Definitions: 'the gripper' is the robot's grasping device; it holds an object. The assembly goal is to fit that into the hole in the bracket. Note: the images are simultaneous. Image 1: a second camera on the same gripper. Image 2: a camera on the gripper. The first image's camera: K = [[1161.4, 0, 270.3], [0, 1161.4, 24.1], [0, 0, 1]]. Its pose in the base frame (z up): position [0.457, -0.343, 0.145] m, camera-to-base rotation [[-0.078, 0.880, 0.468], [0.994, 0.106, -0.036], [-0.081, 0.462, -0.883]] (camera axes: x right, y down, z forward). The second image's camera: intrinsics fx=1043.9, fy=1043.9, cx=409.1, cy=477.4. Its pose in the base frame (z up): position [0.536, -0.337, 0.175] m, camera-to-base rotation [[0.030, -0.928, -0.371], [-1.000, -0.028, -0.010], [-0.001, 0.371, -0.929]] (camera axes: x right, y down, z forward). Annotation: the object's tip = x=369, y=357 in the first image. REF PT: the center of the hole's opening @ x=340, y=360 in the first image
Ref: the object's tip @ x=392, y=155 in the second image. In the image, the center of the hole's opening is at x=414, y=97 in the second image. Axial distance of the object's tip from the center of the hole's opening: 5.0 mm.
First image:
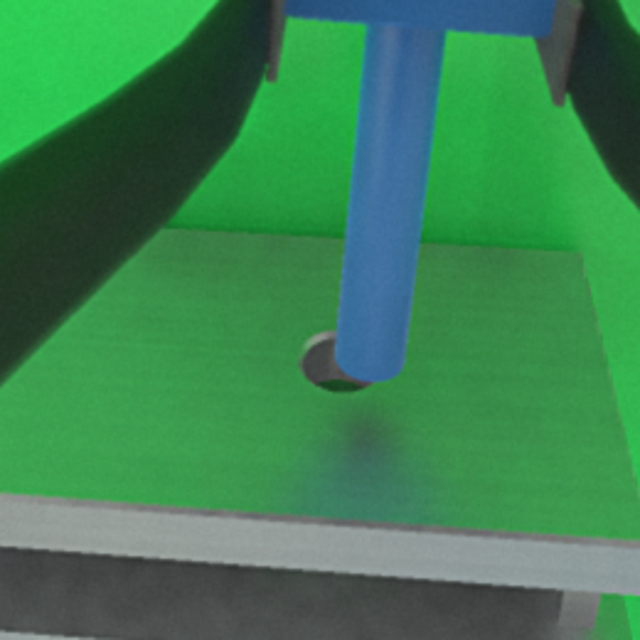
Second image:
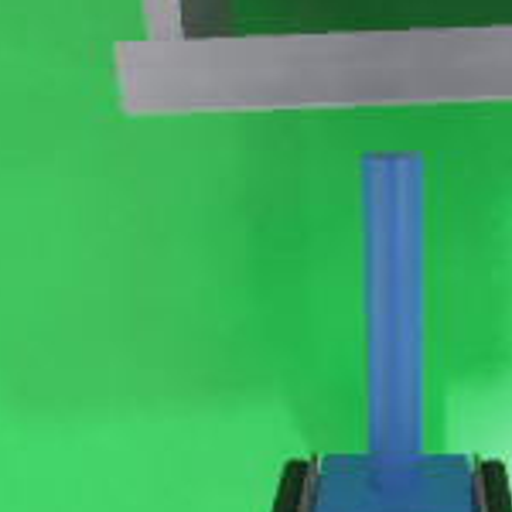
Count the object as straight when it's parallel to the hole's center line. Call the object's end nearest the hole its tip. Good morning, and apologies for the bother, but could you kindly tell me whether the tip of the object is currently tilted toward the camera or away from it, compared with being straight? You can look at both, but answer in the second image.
Toward
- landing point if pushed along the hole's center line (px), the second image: x=389, y=100
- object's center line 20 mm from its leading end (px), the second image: x=393, y=355
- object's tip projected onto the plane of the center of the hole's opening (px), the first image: x=366, y=400
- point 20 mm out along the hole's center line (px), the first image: x=349, y=178
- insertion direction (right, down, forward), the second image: [-0.04, -0.93, -0.37]
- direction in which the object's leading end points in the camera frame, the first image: [-0.05, 0.90, 0.42]
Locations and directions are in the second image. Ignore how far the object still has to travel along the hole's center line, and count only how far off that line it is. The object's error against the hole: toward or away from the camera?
Toward
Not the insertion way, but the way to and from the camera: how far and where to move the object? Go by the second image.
4.6 mm farther from the camera
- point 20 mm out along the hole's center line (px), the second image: x=421, y=299
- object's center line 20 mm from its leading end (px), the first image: x=392, y=154
